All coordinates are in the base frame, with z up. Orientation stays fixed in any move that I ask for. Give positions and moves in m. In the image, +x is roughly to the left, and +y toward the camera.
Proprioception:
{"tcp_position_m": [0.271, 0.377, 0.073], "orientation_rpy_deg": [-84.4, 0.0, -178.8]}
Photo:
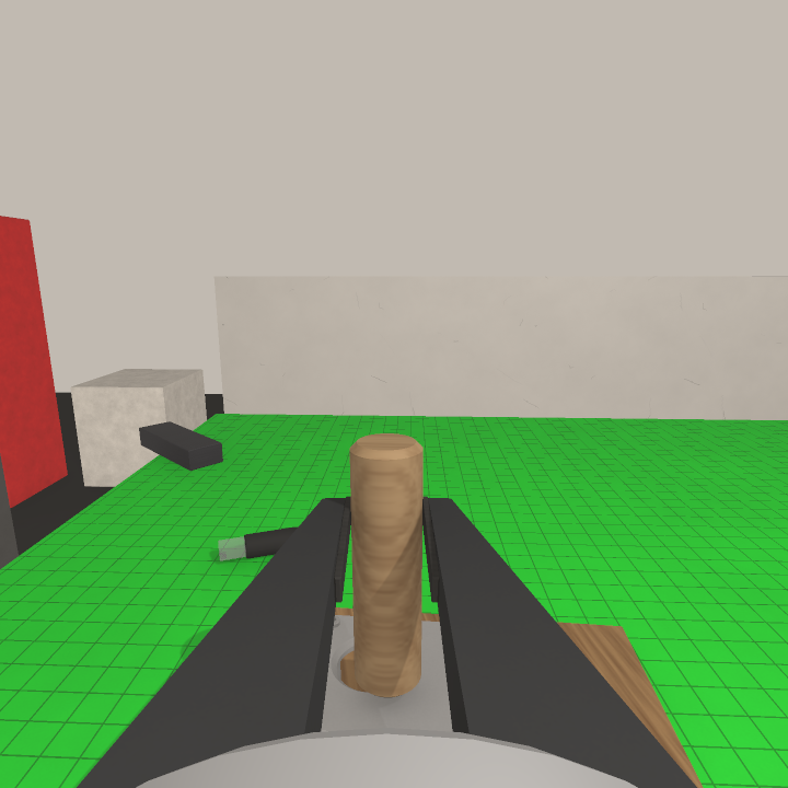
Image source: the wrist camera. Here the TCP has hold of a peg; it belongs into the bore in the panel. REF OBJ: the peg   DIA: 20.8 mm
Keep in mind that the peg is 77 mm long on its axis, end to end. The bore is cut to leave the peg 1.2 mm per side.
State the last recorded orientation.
[-84.4, 0.0, -178.8]
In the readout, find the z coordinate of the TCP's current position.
0.073
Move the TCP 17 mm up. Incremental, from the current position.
[0.000, 0.000, 0.017]
